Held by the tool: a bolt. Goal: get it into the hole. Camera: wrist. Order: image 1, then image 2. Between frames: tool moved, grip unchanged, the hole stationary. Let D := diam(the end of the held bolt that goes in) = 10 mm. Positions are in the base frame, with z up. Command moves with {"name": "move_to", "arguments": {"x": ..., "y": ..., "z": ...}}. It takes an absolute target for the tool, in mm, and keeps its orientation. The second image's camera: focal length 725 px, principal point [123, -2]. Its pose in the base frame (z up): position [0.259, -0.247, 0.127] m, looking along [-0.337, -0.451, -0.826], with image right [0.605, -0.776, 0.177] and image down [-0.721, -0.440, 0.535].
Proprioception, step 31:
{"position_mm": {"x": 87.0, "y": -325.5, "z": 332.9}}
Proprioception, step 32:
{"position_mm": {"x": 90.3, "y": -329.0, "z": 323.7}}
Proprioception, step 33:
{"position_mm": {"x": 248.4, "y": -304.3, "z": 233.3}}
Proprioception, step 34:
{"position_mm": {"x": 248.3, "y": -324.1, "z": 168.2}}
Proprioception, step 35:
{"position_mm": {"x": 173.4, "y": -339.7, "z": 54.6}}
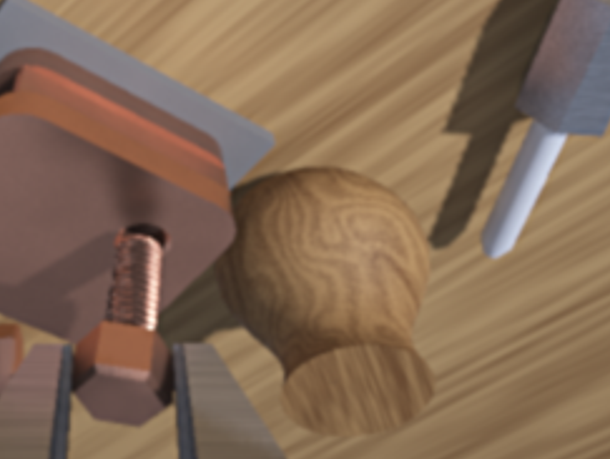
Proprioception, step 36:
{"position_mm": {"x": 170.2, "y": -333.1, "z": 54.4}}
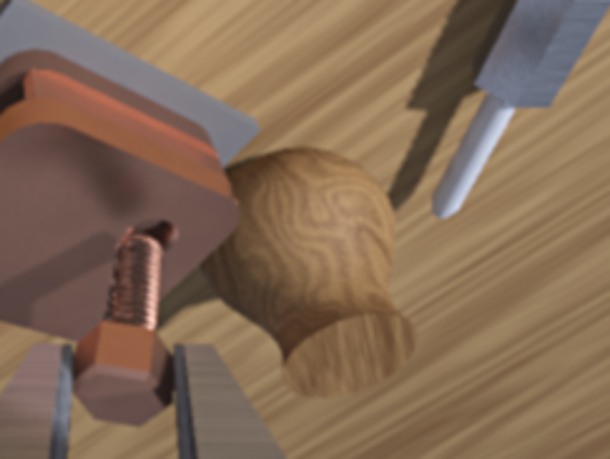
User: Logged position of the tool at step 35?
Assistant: {"x": 173.4, "y": -339.7, "z": 54.6}
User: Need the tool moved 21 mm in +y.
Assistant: {"name": "move_to", "arguments": {"x": 170.2, "y": -312.1, "z": 54.4}}
